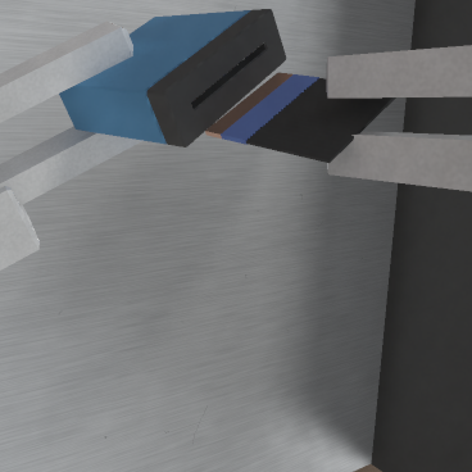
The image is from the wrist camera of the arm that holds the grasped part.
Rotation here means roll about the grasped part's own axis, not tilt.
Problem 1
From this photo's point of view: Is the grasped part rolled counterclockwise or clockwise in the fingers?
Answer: Counterclockwise
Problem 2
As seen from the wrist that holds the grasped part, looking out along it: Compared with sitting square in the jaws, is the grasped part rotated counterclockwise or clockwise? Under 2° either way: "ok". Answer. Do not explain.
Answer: Counterclockwise
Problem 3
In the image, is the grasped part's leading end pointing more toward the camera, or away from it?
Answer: Away
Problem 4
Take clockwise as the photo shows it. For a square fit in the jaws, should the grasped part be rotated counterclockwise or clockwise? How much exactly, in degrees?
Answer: Clockwise, 29°
